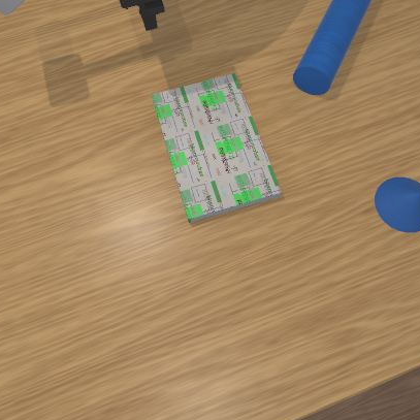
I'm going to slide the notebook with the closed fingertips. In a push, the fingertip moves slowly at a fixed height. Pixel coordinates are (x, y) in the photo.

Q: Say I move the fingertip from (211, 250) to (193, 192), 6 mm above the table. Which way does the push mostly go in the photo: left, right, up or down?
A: up

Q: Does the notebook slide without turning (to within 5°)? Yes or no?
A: No
